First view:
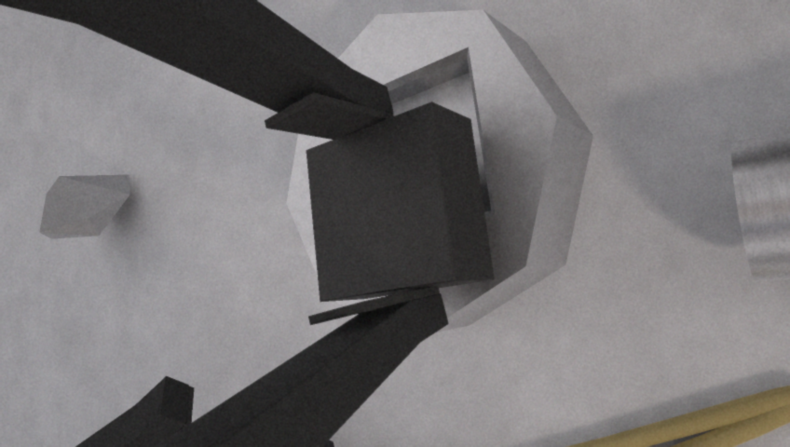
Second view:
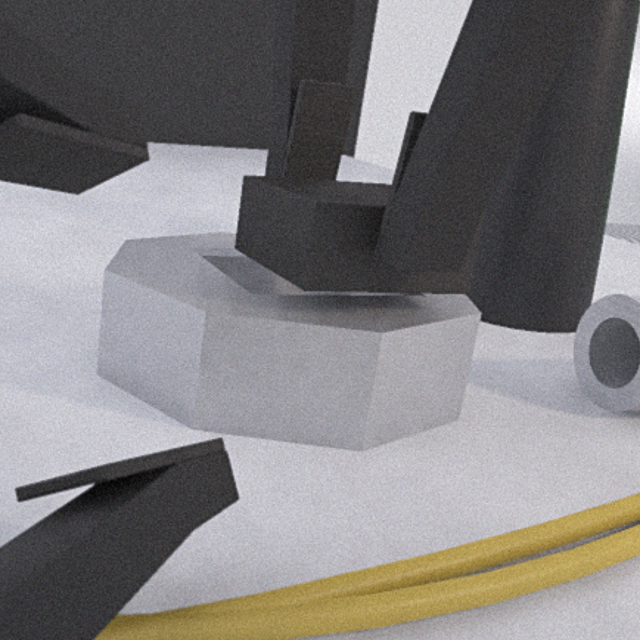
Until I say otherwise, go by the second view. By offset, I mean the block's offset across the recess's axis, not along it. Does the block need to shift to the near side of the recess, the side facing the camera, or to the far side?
far

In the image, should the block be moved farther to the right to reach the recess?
No
